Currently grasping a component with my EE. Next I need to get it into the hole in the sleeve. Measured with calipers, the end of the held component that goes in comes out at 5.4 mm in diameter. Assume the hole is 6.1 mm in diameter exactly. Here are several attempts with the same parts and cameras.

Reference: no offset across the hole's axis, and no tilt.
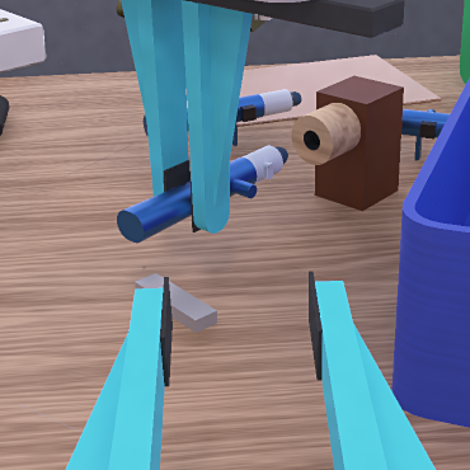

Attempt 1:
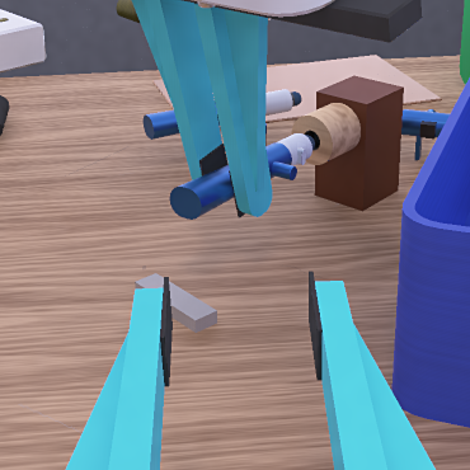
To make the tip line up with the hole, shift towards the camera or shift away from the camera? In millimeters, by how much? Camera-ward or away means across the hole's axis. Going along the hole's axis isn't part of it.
away, 1.5 mm
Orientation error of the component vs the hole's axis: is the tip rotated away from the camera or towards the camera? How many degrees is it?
away, 8°
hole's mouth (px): [311, 140]

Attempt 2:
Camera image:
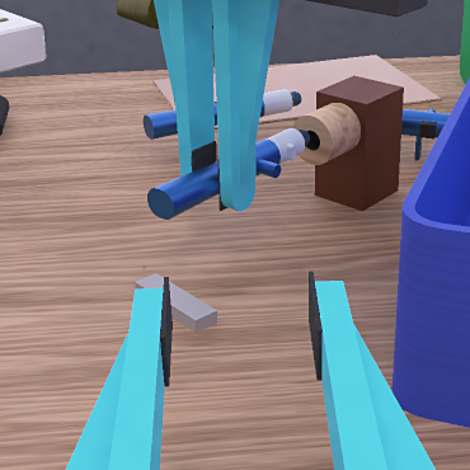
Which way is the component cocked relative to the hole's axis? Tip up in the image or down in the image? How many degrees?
0°
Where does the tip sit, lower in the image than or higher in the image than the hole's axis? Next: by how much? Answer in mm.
higher, 1.9 mm
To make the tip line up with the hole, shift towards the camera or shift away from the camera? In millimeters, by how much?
towards, 1.1 mm
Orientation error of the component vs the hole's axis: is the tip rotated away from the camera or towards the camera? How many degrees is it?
0°
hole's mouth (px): [311, 140]
